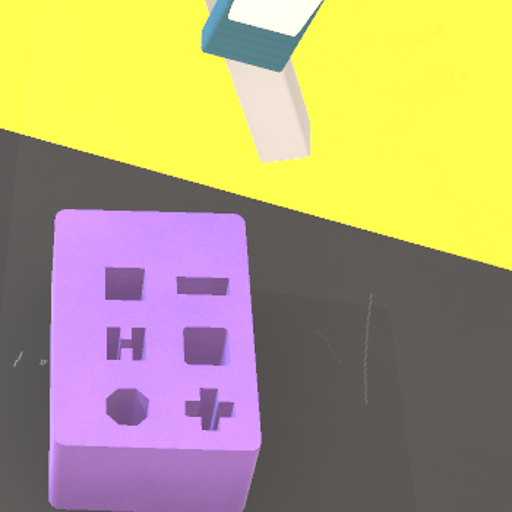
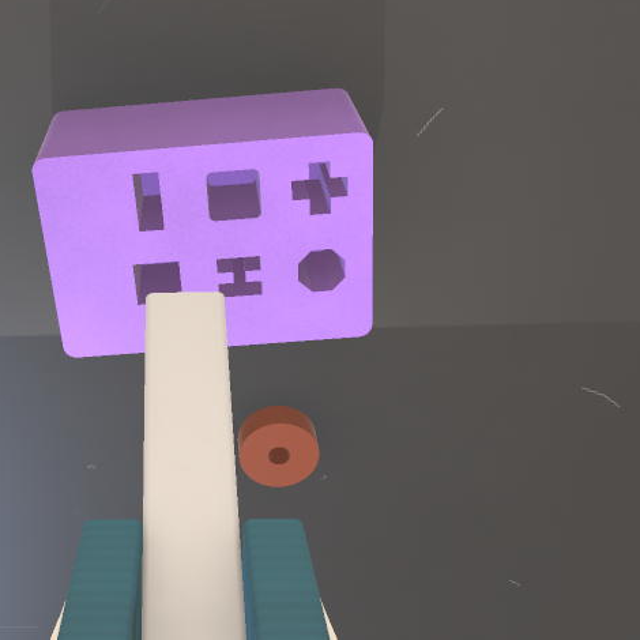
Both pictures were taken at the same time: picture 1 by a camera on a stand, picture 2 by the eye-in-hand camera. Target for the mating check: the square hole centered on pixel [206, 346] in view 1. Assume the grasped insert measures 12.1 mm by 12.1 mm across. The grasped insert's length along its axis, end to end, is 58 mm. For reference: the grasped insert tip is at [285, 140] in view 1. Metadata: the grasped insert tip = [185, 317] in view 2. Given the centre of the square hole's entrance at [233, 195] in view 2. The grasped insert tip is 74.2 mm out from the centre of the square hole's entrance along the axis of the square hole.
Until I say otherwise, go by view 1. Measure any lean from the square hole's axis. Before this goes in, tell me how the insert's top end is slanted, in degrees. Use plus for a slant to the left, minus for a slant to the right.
+19°

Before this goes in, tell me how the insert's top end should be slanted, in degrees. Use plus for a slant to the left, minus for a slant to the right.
-19°

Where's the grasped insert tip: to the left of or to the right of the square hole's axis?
Right

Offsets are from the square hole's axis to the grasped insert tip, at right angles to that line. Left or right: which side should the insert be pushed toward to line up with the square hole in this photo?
left

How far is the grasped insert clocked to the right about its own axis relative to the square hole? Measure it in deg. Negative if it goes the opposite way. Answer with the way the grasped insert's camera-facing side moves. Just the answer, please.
-5

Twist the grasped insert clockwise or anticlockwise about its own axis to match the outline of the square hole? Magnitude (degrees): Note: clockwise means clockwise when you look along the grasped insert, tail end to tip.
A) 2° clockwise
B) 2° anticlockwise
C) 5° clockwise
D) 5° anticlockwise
D

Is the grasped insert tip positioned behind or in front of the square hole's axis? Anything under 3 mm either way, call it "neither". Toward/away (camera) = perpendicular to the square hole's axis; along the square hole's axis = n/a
Behind

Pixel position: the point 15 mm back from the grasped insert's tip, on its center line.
[272, 100]

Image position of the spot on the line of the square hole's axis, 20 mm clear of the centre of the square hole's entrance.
[214, 303]

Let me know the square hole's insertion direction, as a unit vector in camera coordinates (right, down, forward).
[0.01, 0.60, 0.80]

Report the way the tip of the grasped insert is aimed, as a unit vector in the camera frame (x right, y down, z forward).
[0.35, 0.58, 0.74]

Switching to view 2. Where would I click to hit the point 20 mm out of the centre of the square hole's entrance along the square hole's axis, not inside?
[238, 231]

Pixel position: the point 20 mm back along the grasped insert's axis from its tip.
[188, 425]

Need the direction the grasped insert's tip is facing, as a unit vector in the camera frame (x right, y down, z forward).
[-0.02, -0.74, 0.68]

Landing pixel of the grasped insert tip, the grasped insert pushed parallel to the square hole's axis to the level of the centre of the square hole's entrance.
[186, 153]

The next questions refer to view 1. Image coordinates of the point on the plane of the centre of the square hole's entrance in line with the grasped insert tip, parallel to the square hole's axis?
[246, 316]

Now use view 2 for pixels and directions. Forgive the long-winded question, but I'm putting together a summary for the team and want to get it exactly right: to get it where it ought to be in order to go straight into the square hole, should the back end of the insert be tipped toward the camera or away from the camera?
Toward

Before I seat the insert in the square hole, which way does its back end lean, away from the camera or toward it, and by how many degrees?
Away from the camera, by 20 degrees.
